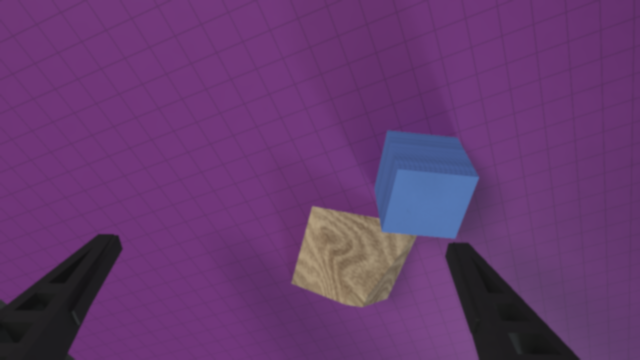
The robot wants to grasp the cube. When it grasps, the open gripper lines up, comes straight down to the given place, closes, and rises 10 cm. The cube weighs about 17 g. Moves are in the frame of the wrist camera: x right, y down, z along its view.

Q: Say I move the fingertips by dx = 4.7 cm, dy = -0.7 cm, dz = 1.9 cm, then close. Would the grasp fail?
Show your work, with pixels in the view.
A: Open fingertips: [274, 213] and [557, 220]
Their height above the table: 1.9 cm
Way in: clear.
The fingers overlap it by 0.8 cm from their tips.
Width at the pads: 2.6 cm
Once gripped, the pads press on it head-on.
Weight: about 17 g
Center of mass: [420, 183], 1.2 cm horizontally from the middle of where it's gripped
The pads can hold that.
Answer: No.
